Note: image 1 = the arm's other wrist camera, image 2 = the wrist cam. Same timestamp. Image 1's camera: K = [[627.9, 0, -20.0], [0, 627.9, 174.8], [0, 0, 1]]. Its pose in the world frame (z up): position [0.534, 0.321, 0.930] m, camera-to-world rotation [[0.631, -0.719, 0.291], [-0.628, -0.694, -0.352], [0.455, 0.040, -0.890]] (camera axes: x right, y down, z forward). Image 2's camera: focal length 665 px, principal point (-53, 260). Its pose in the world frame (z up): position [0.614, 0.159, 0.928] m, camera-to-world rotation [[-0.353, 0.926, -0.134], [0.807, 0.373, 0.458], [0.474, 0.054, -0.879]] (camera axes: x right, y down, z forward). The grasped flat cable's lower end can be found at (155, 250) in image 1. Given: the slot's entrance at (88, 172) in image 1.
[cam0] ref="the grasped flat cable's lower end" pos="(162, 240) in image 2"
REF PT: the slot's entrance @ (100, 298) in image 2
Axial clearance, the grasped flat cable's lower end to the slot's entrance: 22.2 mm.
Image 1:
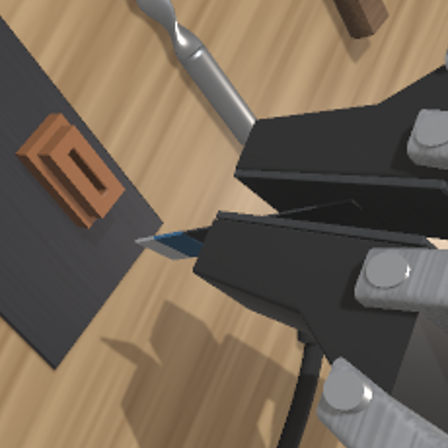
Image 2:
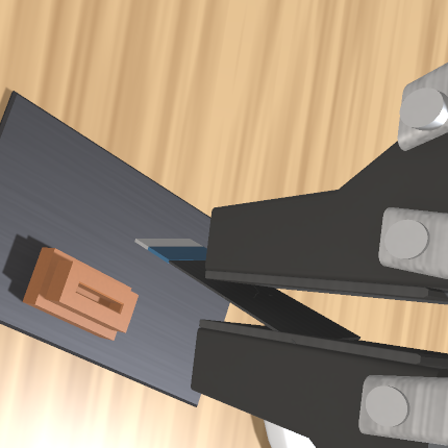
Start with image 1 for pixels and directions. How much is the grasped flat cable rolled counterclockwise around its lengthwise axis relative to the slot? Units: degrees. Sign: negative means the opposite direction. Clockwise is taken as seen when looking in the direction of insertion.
24
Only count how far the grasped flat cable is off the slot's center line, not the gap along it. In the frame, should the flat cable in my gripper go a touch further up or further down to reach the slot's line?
up
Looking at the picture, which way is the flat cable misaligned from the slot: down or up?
Down
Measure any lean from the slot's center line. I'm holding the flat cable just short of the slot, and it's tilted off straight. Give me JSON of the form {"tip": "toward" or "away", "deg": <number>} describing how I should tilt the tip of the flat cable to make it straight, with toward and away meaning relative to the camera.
{"tip": "away", "deg": 12}
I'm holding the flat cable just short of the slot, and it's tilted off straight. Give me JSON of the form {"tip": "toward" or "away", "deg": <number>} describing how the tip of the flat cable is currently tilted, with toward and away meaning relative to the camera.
{"tip": "toward", "deg": 12}
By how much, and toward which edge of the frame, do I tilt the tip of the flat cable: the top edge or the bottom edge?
17° toward the top edge
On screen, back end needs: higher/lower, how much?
Lower, 17°
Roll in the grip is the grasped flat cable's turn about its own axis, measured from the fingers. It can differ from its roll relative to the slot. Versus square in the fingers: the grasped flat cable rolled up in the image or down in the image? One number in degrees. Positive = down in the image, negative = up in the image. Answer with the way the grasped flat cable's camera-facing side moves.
8
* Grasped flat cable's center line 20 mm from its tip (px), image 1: (254, 233)
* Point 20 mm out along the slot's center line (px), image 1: (150, 176)
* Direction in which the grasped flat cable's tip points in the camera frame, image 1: [-0.64, 0.23, 0.73]
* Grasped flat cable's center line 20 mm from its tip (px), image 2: (237, 285)
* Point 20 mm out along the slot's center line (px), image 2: (170, 308)
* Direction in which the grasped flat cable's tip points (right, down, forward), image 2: [-0.32, -0.39, 0.86]
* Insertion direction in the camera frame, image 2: [-0.47, -0.05, 0.88]
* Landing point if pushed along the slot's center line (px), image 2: (84, 237)
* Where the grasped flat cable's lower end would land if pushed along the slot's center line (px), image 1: (85, 235)
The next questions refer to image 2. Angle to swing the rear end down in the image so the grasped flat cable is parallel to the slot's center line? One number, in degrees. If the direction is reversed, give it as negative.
-21
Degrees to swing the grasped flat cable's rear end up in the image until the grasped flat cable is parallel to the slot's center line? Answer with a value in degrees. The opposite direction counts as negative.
21
